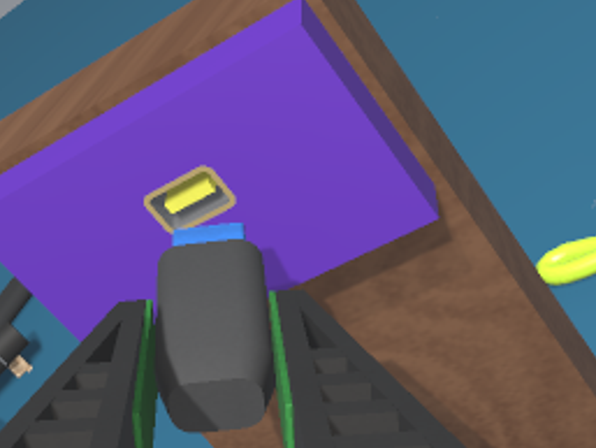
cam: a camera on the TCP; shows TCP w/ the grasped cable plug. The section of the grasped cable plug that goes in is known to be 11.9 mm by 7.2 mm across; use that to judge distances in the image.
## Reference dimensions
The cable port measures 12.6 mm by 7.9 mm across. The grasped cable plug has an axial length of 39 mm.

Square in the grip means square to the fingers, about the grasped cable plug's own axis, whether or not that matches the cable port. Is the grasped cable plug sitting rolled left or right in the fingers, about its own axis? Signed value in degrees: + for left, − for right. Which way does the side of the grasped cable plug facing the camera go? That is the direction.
3
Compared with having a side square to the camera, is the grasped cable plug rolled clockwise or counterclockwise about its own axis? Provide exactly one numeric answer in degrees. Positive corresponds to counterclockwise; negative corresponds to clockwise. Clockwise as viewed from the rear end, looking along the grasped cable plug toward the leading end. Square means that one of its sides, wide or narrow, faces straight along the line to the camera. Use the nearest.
5
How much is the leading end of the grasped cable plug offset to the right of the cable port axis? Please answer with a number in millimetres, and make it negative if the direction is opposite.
5
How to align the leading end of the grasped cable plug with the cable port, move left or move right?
left
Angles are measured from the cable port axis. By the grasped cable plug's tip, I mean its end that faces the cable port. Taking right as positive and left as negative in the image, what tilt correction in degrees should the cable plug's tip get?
5°
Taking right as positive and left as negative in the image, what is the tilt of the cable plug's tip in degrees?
-5°
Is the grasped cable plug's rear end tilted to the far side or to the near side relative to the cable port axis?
near side
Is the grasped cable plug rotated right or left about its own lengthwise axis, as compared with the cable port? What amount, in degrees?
28 degrees right
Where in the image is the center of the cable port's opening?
[189, 201]
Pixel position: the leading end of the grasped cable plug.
[210, 242]
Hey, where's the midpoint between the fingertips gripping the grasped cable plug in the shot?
[213, 332]
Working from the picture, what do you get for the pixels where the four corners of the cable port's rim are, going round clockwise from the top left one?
[147, 201], [205, 169], [231, 201], [174, 231]
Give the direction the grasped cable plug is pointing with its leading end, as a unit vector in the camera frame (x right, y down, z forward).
[-0.01, -0.56, 0.83]
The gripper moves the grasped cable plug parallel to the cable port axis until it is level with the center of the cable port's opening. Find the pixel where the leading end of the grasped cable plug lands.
[215, 201]
